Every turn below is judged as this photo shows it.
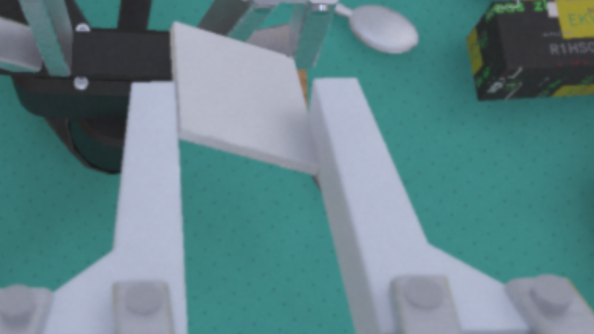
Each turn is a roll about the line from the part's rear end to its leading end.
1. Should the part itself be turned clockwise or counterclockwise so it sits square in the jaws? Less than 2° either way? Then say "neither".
counterclockwise
